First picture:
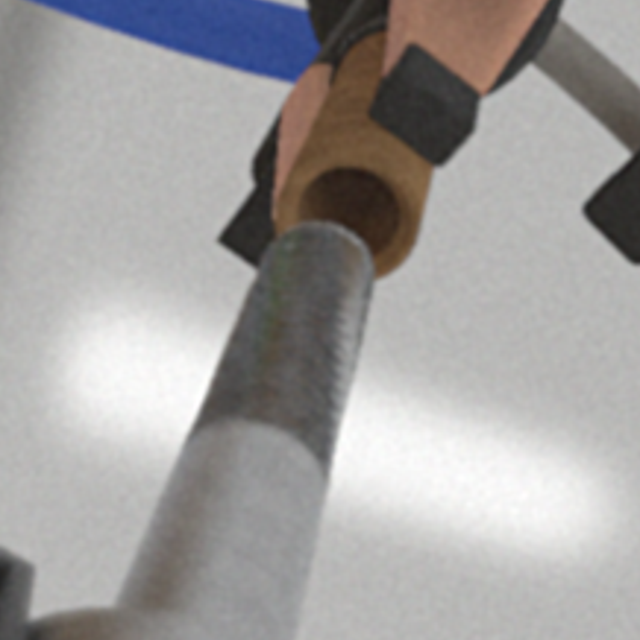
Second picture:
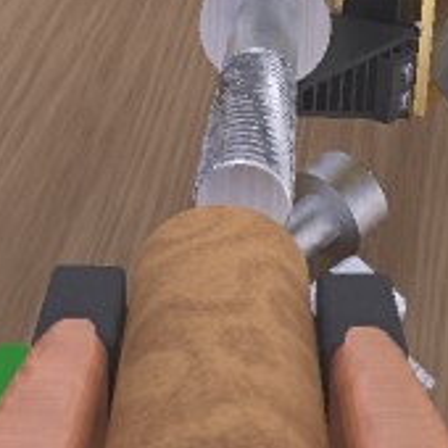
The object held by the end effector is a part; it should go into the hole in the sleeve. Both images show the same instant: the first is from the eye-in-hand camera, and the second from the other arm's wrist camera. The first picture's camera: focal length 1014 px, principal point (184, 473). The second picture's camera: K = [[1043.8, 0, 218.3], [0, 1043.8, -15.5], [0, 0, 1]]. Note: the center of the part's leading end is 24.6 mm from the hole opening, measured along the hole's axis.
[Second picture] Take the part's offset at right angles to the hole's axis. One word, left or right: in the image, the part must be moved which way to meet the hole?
left

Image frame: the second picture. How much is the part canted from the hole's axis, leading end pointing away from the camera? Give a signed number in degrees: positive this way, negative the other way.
0

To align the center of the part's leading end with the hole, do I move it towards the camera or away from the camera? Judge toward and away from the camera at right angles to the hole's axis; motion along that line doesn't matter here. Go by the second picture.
towards

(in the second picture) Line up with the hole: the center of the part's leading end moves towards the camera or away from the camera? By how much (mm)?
towards, 2.4 mm

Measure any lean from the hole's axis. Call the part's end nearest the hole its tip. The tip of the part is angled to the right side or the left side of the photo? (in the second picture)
It is angled to the left side.

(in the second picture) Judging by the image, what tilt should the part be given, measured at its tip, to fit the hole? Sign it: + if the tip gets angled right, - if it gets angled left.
4°
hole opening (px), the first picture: (346, 220)
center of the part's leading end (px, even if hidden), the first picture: (317, 274)
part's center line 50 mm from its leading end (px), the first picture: (247, 490)
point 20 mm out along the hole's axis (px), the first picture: (324, 282)
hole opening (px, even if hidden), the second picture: (221, 282)
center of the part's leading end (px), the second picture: (242, 205)
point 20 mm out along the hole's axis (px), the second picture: (223, 206)
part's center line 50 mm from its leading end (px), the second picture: (257, 82)
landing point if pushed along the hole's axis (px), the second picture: (243, 298)
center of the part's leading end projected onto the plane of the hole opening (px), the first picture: (345, 198)

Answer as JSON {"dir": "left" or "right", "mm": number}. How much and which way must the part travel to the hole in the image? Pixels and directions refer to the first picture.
{"dir": "right", "mm": 1.3}

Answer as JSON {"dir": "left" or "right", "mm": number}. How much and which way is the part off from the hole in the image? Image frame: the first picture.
{"dir": "left", "mm": 1.3}

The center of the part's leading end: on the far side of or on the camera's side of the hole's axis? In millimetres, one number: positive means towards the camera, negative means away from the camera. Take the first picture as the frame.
+3.5
